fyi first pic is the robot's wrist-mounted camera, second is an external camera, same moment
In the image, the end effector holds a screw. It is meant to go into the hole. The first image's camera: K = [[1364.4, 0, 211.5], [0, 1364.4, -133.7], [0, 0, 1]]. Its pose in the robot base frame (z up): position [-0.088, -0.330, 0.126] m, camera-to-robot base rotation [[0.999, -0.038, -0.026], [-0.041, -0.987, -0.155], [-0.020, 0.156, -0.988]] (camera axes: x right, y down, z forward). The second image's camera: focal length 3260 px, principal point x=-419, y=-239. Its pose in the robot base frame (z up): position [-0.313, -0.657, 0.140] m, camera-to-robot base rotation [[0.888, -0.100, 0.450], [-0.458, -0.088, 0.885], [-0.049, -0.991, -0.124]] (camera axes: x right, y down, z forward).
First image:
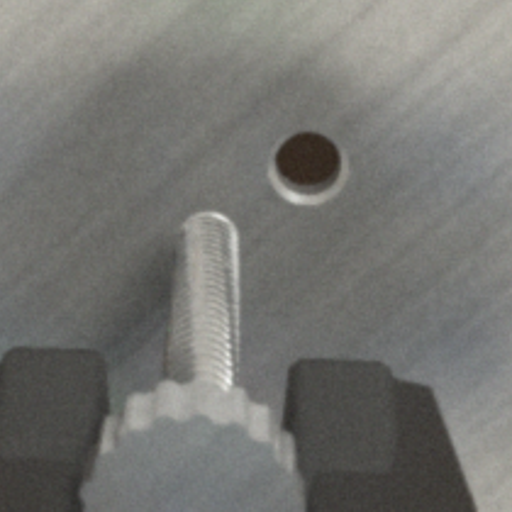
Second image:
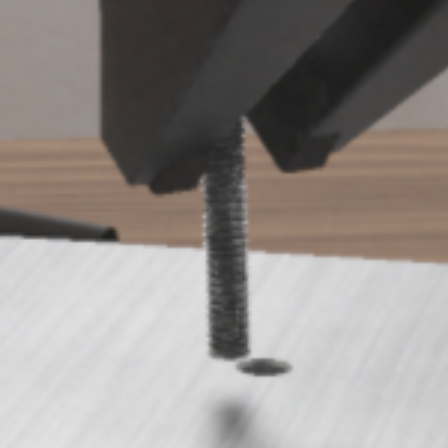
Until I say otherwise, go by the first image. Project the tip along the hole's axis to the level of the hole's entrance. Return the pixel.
x=209, y=218

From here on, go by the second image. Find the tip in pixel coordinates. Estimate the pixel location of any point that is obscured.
x=229, y=354

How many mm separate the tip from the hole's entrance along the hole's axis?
4.1 mm

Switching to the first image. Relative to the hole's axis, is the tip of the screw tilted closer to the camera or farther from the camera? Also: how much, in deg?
0°

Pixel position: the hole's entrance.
x=308, y=166

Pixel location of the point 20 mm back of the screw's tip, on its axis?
x=199, y=375

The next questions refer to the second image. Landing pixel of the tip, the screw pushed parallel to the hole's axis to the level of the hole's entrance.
x=230, y=389

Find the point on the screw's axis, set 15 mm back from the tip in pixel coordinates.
x=225, y=223

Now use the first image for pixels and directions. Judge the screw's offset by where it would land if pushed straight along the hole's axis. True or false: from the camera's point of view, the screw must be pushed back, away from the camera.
False

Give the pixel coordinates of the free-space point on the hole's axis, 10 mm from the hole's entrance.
x=315, y=217

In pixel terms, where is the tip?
x=207, y=240

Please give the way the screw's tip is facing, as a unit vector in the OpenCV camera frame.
[0.02, -0.15, 0.99]

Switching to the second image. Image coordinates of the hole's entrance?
x=263, y=367
